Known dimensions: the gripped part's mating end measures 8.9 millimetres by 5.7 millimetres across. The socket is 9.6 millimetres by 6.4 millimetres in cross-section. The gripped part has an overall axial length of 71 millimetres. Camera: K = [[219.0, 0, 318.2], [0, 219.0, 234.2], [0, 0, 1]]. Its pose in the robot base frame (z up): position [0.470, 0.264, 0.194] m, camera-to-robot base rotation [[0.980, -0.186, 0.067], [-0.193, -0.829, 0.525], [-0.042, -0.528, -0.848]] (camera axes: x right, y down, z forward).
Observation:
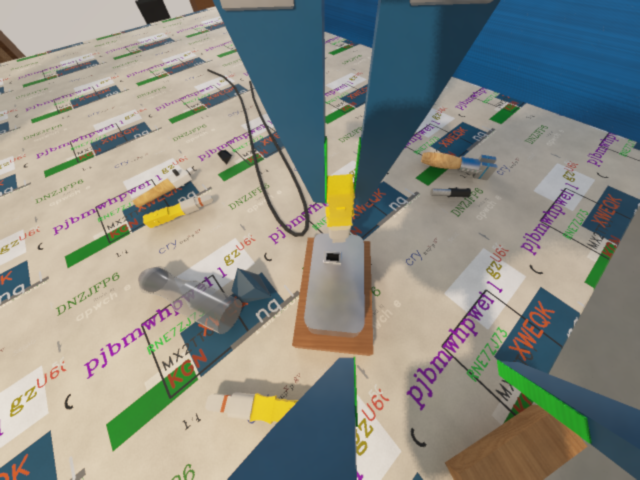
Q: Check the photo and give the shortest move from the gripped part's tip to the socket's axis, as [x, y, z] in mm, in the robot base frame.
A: [-5.9, -6.9, 0.0]

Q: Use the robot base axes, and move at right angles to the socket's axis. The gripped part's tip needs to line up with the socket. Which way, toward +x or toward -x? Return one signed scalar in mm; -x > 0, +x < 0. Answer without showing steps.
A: 5.9

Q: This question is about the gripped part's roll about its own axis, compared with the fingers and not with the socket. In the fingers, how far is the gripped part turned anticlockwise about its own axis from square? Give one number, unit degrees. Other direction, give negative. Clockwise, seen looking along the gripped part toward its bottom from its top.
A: 7

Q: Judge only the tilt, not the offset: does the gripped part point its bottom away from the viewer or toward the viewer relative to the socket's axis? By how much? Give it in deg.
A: away, 11 degrees

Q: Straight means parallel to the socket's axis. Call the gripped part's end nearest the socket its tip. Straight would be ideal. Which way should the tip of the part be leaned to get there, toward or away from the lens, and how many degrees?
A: Toward the lens, 11°

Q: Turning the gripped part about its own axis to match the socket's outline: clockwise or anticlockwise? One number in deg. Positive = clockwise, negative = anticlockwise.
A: 7

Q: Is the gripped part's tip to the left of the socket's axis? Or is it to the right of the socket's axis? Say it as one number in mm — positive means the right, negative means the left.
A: 3.7

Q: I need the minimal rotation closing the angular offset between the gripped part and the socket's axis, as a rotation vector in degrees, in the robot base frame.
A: [-11, 4, 0]

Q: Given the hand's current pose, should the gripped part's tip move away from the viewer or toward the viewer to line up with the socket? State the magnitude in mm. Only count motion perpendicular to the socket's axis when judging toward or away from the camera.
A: toward, 8.2 mm

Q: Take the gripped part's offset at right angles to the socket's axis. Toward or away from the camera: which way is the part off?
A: Away from the camera

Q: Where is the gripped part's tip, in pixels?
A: (338, 240)

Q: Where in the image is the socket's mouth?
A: (332, 257)

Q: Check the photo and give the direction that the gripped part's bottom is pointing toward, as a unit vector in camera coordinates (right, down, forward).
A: [0.07, 0.35, 0.93]

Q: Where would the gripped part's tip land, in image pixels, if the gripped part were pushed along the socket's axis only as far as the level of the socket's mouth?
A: (338, 247)
